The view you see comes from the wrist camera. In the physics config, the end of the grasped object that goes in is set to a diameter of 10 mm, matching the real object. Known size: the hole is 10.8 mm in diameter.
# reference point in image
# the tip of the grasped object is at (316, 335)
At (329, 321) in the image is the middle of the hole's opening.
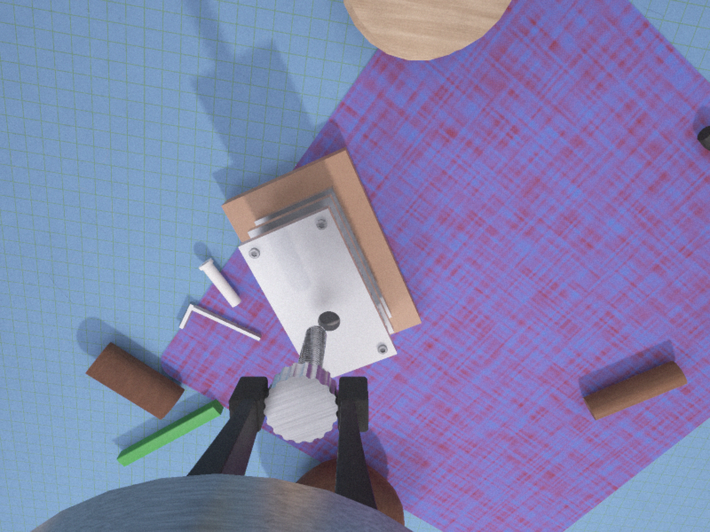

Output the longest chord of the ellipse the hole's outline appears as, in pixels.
23

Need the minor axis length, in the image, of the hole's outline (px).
20

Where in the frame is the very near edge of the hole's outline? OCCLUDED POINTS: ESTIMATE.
(330, 311)

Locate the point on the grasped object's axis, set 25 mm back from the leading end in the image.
(311, 358)

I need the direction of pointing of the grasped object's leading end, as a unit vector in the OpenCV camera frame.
[0.00, -0.24, 0.97]

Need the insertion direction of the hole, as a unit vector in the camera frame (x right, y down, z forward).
[0.00, -0.38, 0.92]

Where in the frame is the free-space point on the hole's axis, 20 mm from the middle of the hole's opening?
(326, 343)

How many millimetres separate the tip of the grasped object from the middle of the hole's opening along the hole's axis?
15 mm

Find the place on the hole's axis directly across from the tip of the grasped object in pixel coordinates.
(327, 337)

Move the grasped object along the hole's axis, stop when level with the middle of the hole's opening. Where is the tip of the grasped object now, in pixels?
(318, 318)

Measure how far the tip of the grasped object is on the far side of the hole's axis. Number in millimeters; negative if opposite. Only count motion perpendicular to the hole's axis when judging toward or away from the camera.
-1

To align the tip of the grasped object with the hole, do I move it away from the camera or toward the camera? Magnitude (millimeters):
1 mm away

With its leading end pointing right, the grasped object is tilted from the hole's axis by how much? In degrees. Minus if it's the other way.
1

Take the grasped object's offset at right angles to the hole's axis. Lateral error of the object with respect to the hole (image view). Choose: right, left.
Left

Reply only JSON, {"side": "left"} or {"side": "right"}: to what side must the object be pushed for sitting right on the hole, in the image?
{"side": "right"}

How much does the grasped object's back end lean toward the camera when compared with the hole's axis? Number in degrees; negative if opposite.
9
